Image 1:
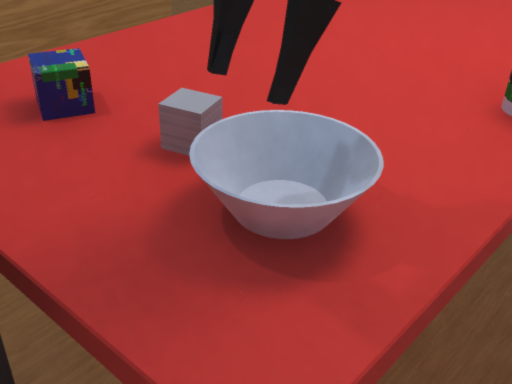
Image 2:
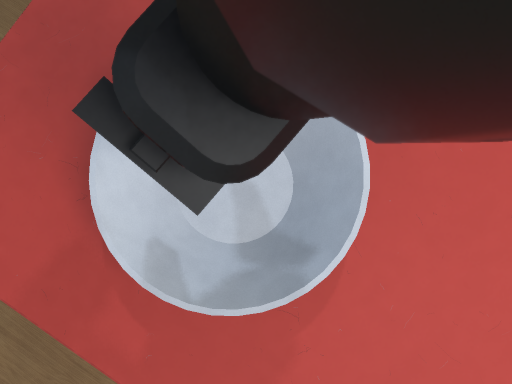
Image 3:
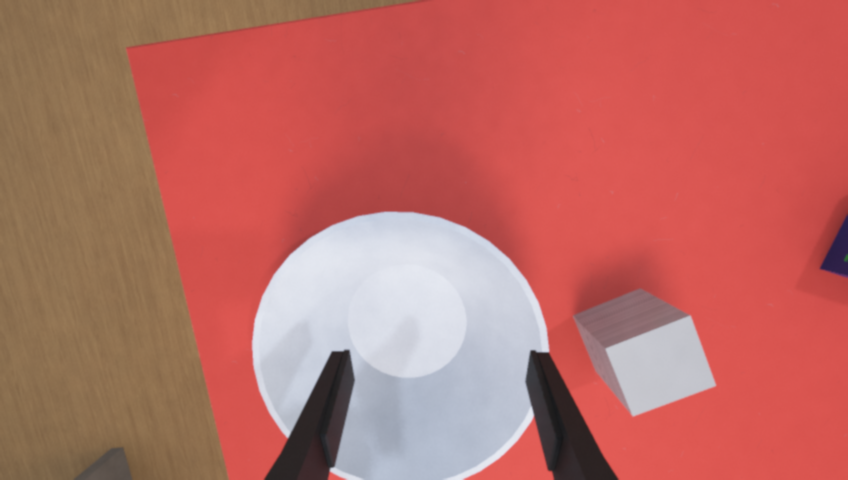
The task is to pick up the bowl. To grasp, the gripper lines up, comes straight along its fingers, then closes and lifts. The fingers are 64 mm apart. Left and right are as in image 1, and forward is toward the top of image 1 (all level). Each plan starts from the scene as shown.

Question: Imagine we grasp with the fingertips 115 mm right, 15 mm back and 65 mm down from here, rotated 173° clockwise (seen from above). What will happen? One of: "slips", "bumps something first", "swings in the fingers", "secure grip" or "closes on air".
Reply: swings in the fingers

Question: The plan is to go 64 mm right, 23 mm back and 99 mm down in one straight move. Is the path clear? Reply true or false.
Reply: false

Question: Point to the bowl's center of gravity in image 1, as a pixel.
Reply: (283, 185)

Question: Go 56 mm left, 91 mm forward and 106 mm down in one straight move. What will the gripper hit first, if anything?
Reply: The block

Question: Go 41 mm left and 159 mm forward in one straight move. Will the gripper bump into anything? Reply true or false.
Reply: false

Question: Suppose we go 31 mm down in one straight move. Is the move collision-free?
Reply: Yes
